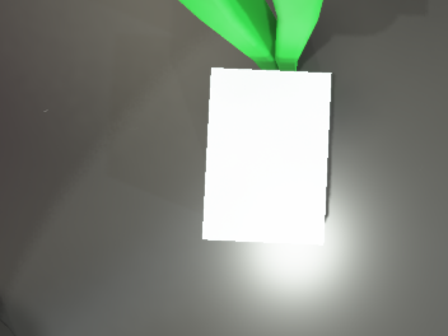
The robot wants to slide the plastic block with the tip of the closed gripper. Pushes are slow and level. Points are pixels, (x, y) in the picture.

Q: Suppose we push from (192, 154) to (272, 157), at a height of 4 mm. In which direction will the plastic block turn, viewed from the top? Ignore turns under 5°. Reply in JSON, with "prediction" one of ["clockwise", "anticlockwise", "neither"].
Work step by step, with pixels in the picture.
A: In the picture, it goes mostly right.
The center of mass is at (273, 158). Projected to the push's height, it's at (277, 159).
The push's line passes through the center of mass.
Pushing right, through the center of mass, slides it with almost no turn.
Answer: {"prediction": "neither"}
